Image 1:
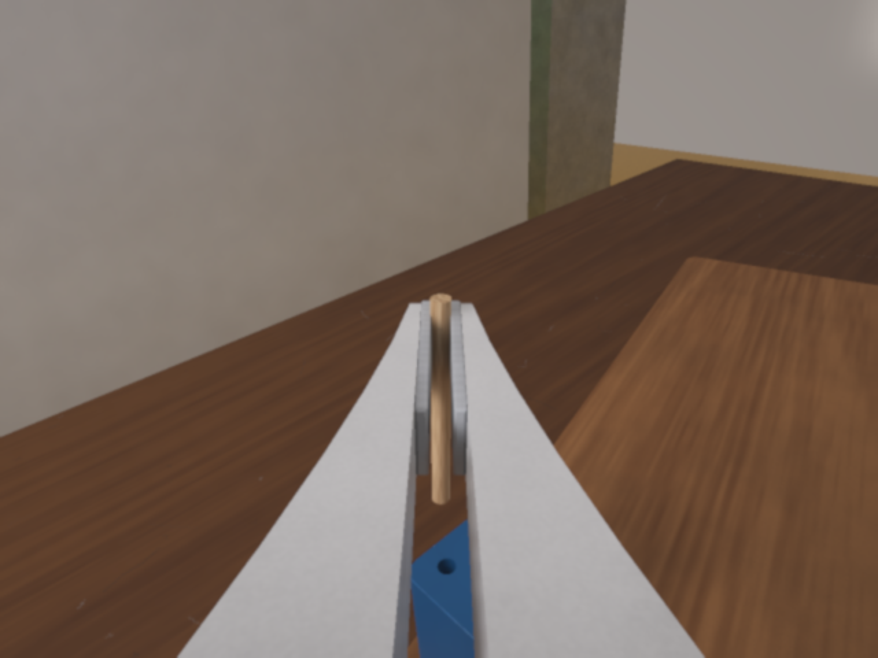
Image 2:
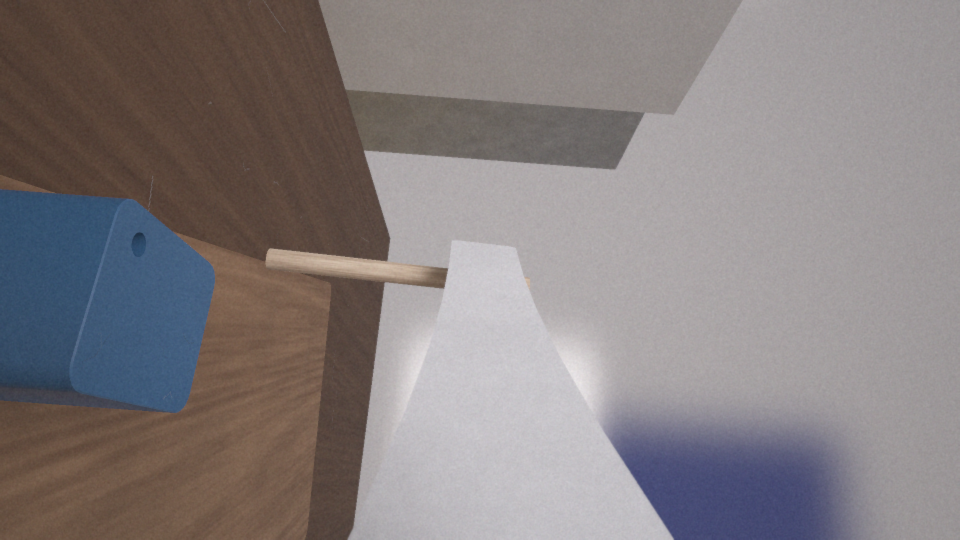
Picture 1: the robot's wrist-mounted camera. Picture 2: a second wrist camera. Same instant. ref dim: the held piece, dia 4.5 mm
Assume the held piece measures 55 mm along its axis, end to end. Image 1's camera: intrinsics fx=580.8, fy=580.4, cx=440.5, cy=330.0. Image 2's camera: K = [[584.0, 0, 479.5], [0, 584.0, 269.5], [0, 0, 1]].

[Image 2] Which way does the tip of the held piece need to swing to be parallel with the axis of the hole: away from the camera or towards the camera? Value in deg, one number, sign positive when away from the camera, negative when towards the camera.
3
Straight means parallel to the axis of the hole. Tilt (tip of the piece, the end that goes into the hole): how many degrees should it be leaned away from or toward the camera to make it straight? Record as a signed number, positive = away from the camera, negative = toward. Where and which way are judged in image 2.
3°
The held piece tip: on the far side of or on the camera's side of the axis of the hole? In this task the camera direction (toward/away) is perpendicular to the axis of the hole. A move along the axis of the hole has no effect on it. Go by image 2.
camera's side
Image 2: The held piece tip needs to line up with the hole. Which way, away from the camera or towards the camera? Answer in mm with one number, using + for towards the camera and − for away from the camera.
-1.8
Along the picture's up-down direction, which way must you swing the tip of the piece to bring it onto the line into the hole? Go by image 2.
Downward
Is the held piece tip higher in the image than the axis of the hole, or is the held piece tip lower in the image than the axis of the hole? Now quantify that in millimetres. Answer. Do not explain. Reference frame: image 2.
0.9 mm lower
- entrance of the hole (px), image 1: [446, 566]
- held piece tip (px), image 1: [440, 497]
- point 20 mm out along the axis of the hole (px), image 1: [442, 515]
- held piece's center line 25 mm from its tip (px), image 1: [440, 417]
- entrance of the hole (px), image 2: [139, 244]
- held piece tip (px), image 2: [269, 258]
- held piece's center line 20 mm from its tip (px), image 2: [364, 269]
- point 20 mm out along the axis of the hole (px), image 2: [232, 251]
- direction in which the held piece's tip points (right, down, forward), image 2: [-0.99, -0.11, -0.06]
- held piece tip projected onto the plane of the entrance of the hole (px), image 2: [133, 248]
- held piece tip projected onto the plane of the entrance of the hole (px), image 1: [446, 572]
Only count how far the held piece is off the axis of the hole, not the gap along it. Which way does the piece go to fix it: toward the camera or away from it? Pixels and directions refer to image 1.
Away from the camera, 2.0 mm.
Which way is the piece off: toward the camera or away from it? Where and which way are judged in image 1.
Toward the camera, 2.0 mm.
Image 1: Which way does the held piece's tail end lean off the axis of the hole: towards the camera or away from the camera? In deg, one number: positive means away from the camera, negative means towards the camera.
1
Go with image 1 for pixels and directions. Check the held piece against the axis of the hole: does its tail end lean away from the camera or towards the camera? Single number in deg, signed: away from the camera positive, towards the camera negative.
1
